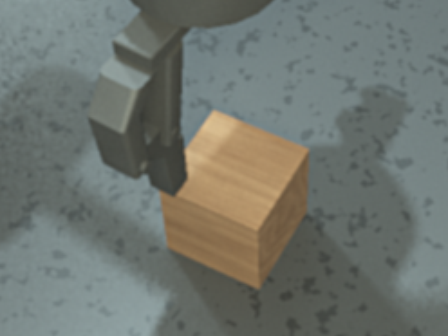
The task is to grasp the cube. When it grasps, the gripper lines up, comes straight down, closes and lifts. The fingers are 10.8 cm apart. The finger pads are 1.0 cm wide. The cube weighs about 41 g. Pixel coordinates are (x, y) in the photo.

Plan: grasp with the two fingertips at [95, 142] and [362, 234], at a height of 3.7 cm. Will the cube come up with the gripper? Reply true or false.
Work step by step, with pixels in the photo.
Way in: clear.
The fingers overlap it by 0.4 cm from their tips.
Width at the pads: 4.1 cm
Once gripped, the pads press on it about 5° from head-on.
Weight: about 41 g
Center of mass: [236, 199], 0.7 cm horizontally from the middle of where it's gripped
The pads can hold that.
Answer: true
